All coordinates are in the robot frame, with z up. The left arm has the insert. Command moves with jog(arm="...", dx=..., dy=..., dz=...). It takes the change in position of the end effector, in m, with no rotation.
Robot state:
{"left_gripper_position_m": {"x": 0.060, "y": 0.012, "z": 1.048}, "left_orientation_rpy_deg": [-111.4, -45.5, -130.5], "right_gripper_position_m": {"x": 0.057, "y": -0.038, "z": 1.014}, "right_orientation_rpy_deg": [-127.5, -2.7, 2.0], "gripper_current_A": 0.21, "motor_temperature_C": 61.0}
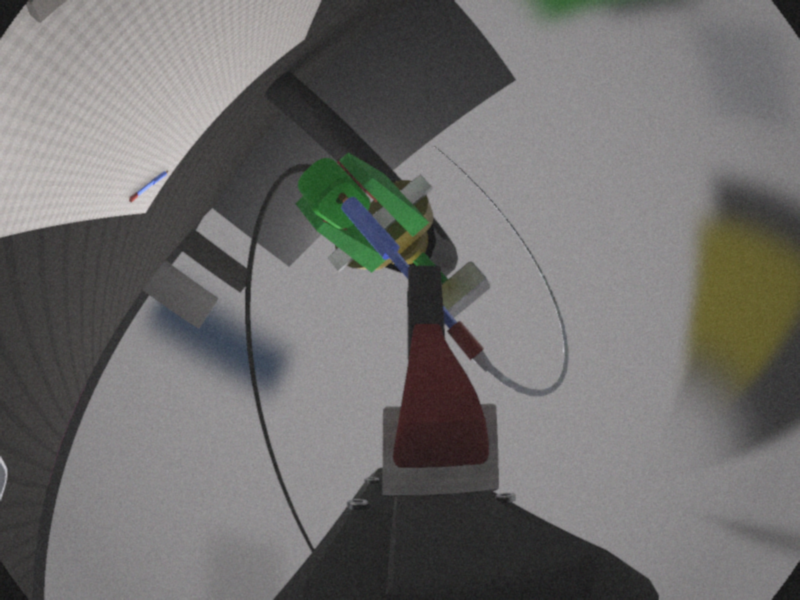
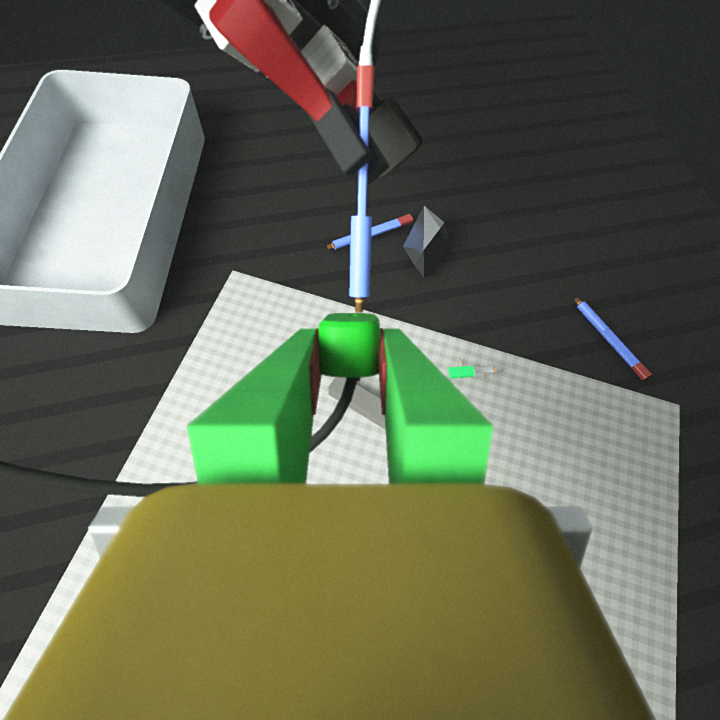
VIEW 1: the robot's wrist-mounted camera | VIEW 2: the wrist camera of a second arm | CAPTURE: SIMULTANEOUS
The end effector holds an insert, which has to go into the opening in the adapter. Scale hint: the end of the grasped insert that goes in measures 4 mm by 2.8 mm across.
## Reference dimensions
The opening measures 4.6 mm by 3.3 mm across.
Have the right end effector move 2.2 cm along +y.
jog(arm="right", dx=0.000, dy=0.022, dz=0.000)
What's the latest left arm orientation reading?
[-111.4, -45.5, -130.5]
